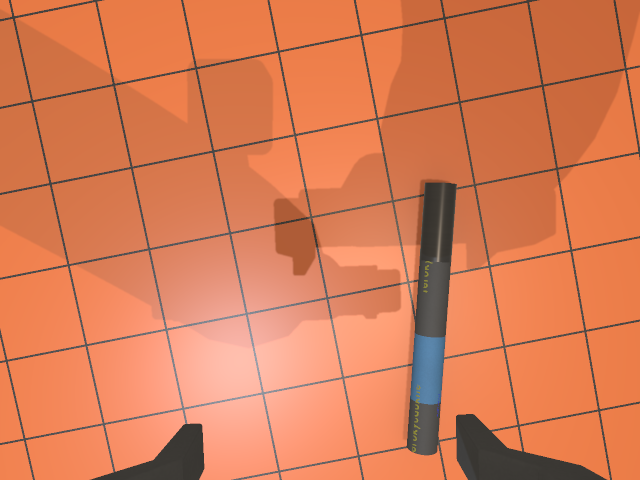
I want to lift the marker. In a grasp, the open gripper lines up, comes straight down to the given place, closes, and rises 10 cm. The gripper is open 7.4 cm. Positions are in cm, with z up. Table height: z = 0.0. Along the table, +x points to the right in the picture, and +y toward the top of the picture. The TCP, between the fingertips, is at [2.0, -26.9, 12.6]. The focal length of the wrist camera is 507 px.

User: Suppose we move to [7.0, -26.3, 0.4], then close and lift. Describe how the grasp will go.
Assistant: It's held firmly, and lifts cleanly.

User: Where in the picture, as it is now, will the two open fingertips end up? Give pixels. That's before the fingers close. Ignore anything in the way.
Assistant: [349, 330] and [488, 325]

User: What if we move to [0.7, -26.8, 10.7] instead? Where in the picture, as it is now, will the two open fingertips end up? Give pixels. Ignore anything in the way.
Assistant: [177, 416] and [401, 408]

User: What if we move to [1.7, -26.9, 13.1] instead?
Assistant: [189, 455] and [451, 446]
